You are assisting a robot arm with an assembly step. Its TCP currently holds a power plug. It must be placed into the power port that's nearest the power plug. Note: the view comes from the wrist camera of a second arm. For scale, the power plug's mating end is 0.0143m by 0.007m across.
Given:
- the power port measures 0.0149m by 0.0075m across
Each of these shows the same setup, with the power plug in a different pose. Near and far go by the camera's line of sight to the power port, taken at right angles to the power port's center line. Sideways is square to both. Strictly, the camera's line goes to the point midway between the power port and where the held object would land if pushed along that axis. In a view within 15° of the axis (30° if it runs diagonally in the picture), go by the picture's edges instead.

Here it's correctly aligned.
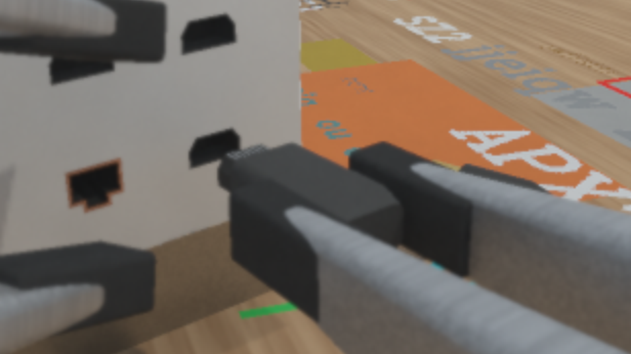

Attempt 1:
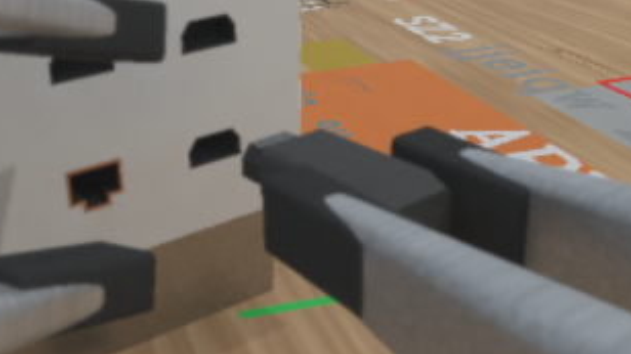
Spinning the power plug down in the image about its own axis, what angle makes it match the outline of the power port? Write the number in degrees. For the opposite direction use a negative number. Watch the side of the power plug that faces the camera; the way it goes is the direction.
0.0

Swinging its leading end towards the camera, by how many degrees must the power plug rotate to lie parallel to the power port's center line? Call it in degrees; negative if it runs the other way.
-2.4
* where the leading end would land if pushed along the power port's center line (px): (212, 122)
